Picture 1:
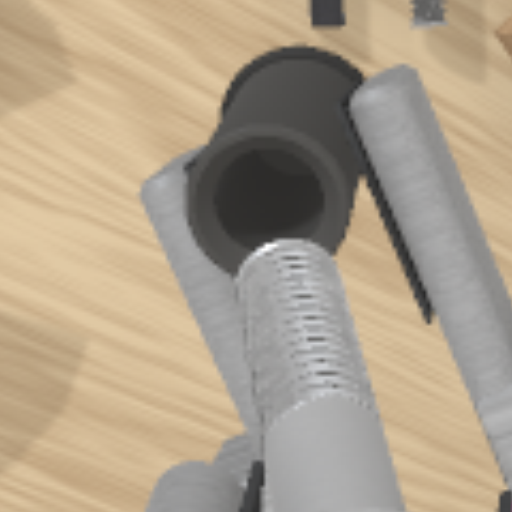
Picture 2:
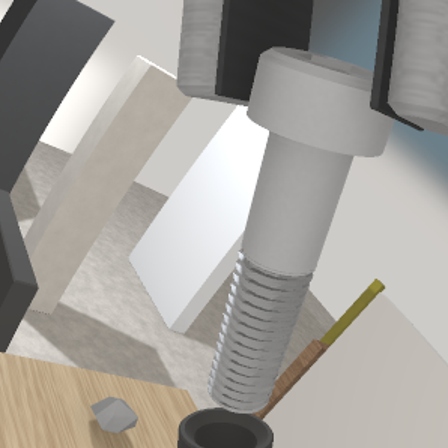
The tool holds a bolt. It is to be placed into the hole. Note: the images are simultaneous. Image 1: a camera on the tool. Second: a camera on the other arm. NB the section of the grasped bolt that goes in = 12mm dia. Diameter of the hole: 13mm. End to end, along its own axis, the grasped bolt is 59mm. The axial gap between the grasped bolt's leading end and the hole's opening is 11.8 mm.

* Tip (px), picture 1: [287, 282]
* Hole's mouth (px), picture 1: [266, 206]
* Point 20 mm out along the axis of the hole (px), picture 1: [243, 266]
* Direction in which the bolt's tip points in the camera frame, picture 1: [-0.17, -0.63, 0.76]
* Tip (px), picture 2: [238, 392]
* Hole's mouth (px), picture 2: [226, 430]
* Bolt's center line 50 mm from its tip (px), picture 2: [317, 124]
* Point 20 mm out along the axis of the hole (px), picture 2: [236, 338]
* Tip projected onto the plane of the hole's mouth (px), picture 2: [231, 446]
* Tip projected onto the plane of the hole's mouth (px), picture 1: [298, 247]
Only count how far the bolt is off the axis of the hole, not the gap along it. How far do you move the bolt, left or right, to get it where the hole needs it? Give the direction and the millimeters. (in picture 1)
5.0 mm left
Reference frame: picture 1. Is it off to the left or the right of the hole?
right
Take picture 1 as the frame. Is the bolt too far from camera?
Yes
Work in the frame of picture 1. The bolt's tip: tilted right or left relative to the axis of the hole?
Left
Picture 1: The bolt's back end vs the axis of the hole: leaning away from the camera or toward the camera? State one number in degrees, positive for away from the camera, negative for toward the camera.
7
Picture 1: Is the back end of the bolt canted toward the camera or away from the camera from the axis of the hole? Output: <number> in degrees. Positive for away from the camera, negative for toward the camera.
7
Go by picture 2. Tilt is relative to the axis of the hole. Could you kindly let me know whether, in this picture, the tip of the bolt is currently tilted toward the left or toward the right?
The tip is tilted toward the left.
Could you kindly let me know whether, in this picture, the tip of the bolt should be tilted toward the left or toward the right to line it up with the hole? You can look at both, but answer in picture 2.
The tip should be tilted toward the right.
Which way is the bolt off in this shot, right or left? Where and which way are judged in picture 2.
It's off to the right.
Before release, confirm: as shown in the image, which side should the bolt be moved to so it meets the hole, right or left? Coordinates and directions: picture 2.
Left
